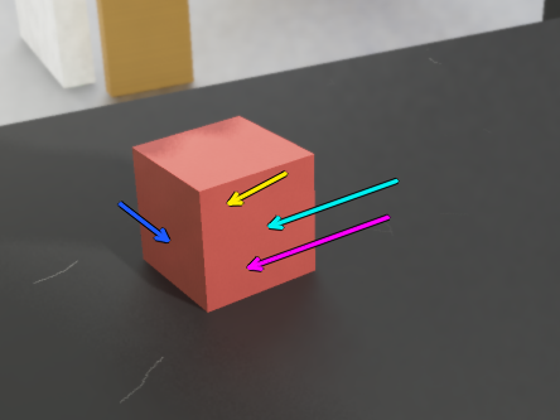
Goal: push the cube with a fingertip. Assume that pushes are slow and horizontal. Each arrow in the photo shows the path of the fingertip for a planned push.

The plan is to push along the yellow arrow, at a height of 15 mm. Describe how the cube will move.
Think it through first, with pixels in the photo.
The push goes from (285, 173) to (230, 203).
In the photo, it goes mostly left.
The center of mass is at (224, 209). Projected to the push's height, it's at (225, 224).
The push's line passes above the center of mass.
Pushing left, above the center of mass, turns it counterclockwise.
Answer: It slides, and turns counterclockwise by about 30° (seen from above).
